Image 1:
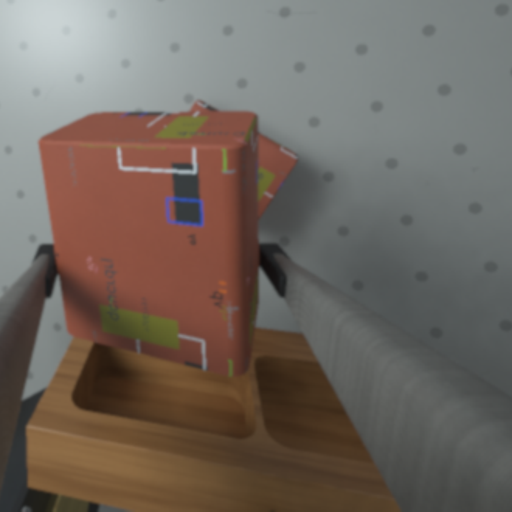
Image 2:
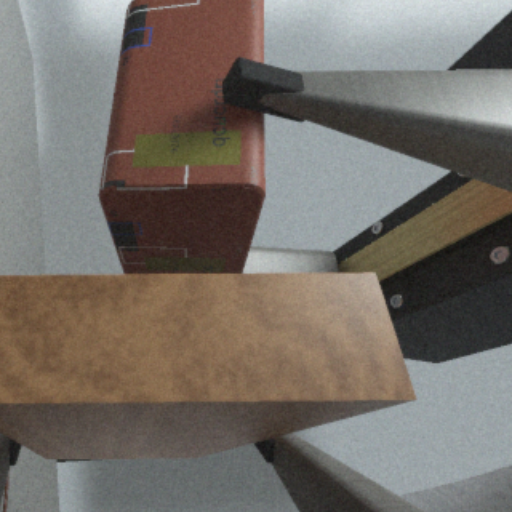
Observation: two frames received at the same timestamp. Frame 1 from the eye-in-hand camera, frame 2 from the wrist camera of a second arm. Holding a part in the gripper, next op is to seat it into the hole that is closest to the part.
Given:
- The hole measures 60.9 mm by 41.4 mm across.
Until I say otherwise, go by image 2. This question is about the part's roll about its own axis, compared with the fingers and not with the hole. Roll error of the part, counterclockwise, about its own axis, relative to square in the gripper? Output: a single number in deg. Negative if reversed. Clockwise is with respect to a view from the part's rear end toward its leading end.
-24

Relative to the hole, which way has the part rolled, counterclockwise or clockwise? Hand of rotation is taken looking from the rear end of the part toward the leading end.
Clockwise

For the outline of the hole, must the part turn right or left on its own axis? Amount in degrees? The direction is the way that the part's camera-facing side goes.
Right, 12 degrees

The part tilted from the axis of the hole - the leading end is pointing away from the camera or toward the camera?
Away

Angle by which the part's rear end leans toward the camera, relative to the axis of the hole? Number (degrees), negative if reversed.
3
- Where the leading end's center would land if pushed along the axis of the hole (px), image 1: x=162, y=392
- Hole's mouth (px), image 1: x=164, y=377
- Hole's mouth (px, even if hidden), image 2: x=161, y=345
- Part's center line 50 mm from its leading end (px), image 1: x=153, y=174
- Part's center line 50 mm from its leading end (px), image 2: x=189, y=112
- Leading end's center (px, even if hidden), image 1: x=164, y=313

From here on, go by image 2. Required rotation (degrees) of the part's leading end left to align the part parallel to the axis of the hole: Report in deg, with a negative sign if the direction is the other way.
-9

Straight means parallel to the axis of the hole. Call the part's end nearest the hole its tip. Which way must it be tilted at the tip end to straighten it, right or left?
right
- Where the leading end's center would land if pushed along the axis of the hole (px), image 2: x=190, y=345

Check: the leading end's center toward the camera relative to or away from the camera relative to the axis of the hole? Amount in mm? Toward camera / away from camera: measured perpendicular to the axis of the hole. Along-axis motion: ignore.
Away, 2 mm

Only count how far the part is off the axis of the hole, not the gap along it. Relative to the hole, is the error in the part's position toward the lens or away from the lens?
Away from the lens
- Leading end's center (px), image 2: x=179, y=248
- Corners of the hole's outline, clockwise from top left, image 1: x=98, y=331, x=245, y=352, x=259, y=442, x=65, y=407
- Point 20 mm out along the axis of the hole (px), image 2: x=156, y=276
